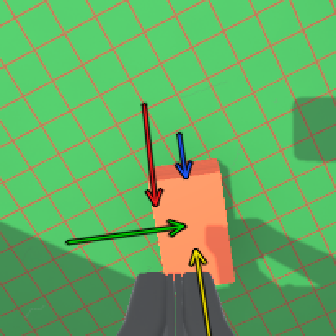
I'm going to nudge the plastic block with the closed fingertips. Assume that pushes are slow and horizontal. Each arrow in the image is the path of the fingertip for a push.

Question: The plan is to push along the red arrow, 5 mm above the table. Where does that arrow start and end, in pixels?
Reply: From (144, 104) to (155, 204)

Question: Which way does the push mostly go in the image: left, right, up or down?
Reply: down

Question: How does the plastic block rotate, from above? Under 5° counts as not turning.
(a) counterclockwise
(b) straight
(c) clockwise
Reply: a
